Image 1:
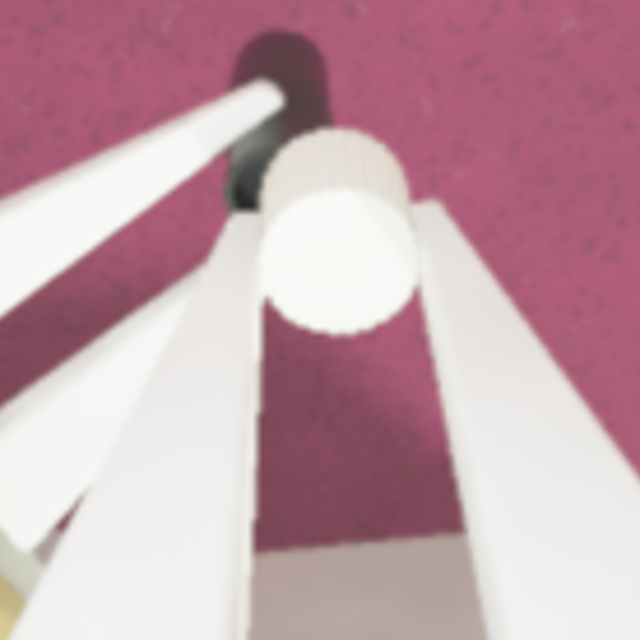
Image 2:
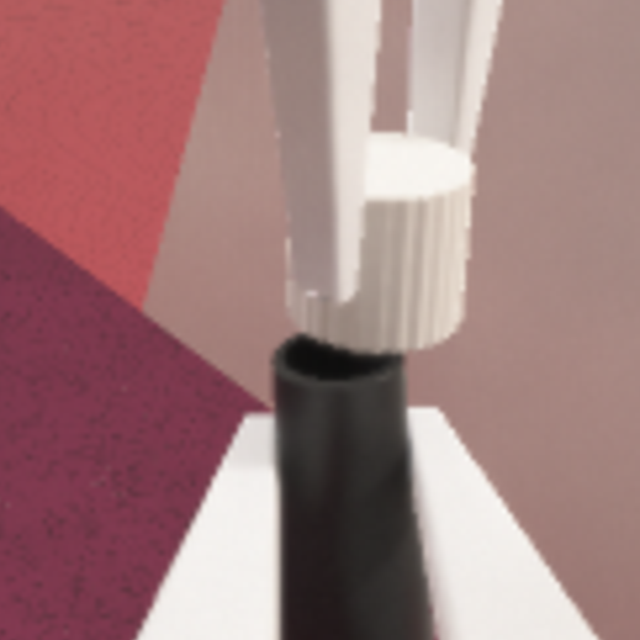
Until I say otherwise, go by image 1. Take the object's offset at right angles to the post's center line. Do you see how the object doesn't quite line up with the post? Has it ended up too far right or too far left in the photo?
It's ended up too far right.

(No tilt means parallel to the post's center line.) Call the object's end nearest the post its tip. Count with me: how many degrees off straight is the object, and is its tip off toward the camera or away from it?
6 degrees, toward the camera.

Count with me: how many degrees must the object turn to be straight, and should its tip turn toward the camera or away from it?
6 degrees, away from the camera.
